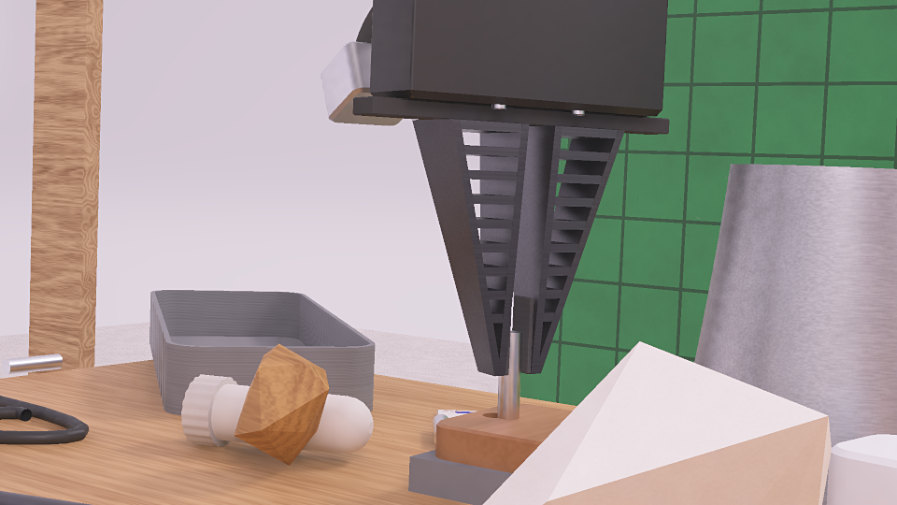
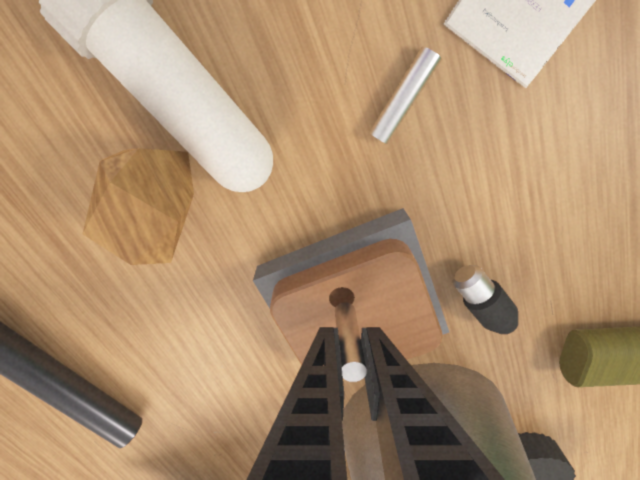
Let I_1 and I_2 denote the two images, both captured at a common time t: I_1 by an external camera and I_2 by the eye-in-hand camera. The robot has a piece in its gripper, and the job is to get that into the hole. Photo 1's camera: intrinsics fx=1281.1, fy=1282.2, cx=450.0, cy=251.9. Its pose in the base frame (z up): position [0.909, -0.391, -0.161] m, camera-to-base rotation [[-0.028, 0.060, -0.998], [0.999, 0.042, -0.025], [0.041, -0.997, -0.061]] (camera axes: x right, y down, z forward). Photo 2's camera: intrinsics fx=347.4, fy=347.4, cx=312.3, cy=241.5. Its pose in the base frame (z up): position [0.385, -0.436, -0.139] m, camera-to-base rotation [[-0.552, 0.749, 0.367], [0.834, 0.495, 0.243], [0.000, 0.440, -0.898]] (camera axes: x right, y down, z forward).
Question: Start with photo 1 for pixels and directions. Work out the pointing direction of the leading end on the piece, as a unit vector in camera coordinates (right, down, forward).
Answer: [-0.03, 1.00, 0.04]

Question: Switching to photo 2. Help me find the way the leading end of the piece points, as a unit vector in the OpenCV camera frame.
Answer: [0.00, -0.42, 0.91]

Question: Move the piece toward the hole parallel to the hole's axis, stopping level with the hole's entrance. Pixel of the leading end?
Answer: [344, 310]

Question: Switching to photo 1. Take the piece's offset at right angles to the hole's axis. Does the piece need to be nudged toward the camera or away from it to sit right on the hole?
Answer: Away from it

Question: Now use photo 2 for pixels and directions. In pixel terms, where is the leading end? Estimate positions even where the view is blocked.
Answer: [344, 310]

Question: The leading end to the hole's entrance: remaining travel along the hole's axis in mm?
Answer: 0.2 mm

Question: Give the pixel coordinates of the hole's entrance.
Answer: [341, 298]

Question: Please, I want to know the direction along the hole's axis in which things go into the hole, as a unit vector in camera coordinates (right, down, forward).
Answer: [0.00, -0.44, 0.90]

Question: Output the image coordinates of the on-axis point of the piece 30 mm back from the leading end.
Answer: [353, 368]

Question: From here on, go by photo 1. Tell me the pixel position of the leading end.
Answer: [508, 417]

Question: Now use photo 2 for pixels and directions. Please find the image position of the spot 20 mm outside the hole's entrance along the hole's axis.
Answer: [346, 333]

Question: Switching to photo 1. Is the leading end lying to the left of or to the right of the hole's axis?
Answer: right

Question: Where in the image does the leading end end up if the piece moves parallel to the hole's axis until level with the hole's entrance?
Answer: [508, 418]

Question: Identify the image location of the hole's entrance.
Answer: [495, 415]

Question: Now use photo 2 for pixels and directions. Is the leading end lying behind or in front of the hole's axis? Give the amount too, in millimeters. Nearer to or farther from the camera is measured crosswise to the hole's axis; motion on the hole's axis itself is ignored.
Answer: behind, 6.0 mm

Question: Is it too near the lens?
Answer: No
